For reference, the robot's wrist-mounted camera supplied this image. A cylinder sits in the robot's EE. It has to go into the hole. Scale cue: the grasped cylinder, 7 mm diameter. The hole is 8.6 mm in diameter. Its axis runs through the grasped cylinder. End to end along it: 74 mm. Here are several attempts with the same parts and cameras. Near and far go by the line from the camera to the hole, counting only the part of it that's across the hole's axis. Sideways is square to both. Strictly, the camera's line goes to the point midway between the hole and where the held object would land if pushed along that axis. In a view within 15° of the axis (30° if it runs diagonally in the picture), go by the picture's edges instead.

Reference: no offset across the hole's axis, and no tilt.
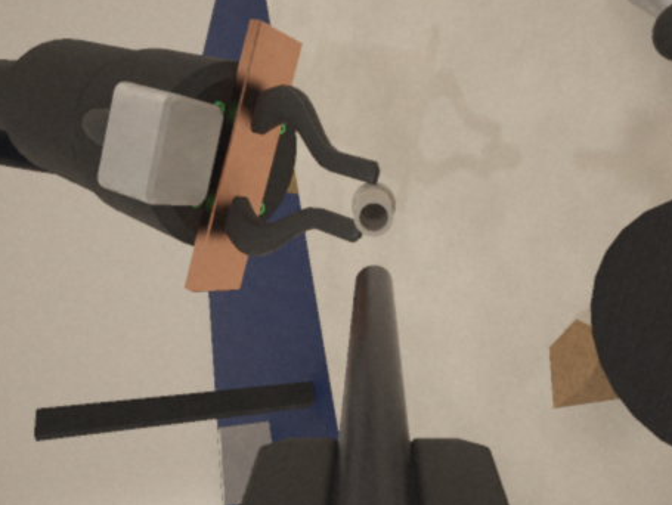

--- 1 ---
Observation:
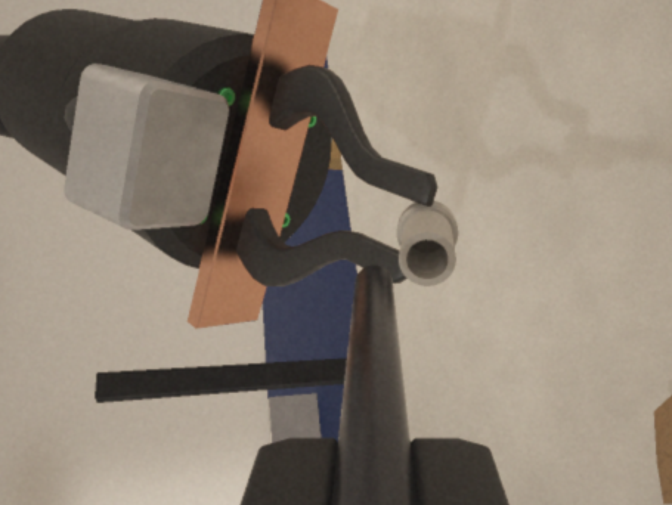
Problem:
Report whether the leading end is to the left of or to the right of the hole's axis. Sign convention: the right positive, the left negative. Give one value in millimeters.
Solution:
-9.6
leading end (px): (373, 283)

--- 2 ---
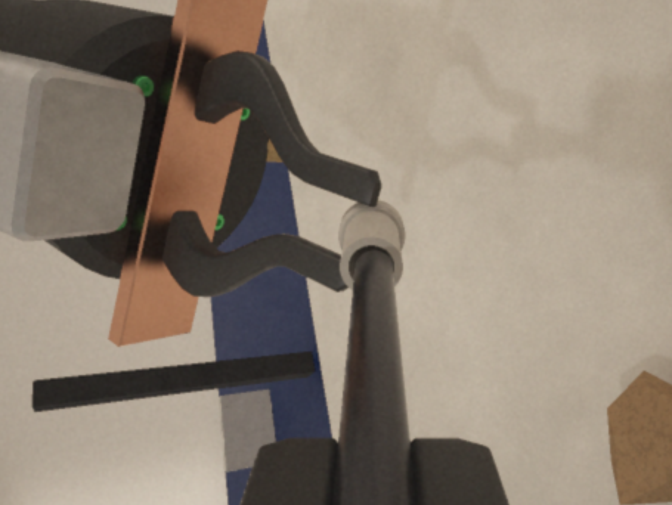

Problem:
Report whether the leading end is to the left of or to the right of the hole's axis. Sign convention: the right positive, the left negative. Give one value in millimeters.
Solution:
+0.4
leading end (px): (373, 268)

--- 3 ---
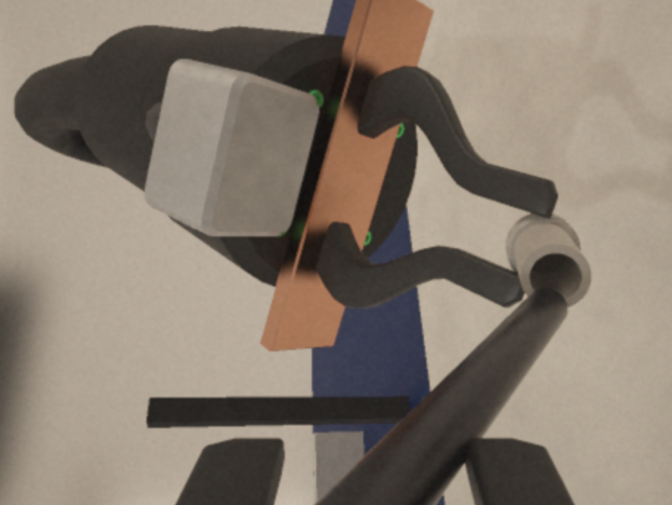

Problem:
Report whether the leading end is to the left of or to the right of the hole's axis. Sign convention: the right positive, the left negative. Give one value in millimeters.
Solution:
-3.2
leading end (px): (546, 307)

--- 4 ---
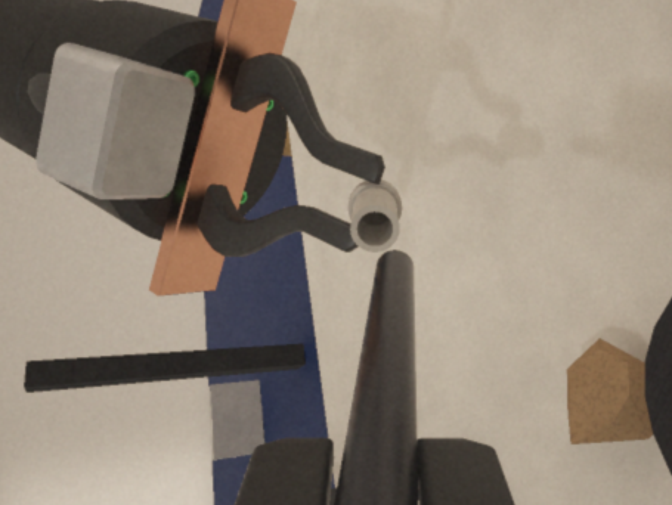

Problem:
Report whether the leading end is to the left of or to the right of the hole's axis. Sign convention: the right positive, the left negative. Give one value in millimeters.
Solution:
+3.7
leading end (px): (395, 267)

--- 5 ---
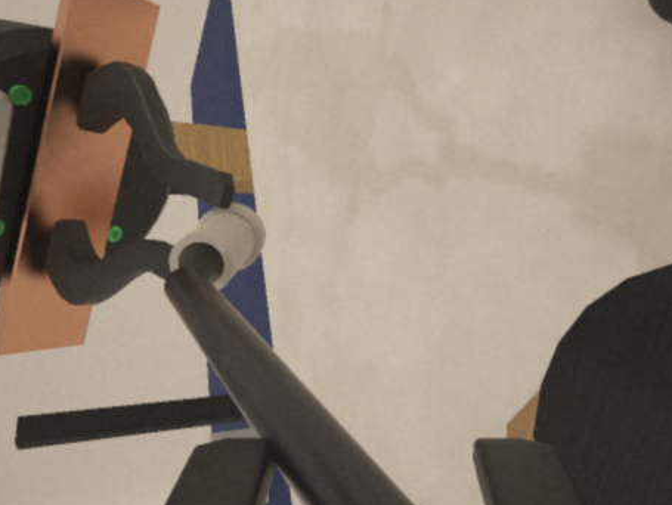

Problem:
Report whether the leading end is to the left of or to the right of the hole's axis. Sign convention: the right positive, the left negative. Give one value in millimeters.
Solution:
-0.3
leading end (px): (185, 285)

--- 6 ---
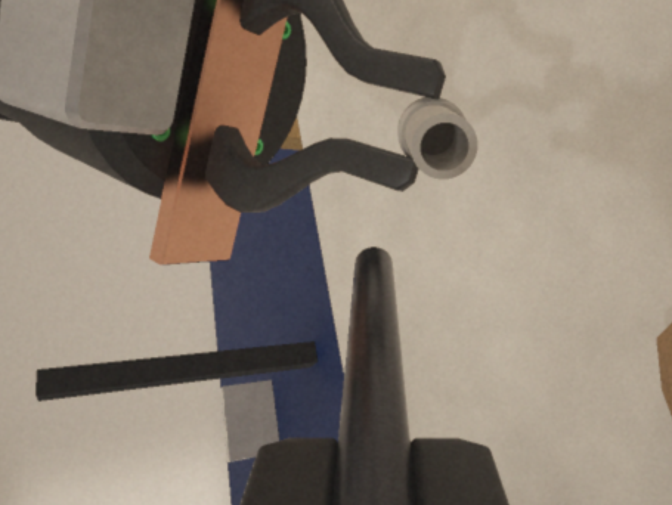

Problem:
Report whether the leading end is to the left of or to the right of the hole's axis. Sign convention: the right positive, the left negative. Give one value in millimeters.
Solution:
-17.3
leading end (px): (373, 264)

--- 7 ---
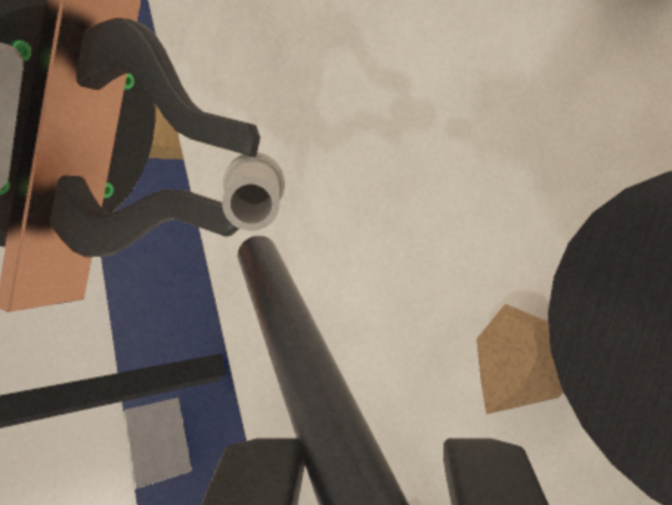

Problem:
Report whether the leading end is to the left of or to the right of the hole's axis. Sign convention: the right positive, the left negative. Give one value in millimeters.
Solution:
+2.2
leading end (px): (257, 253)
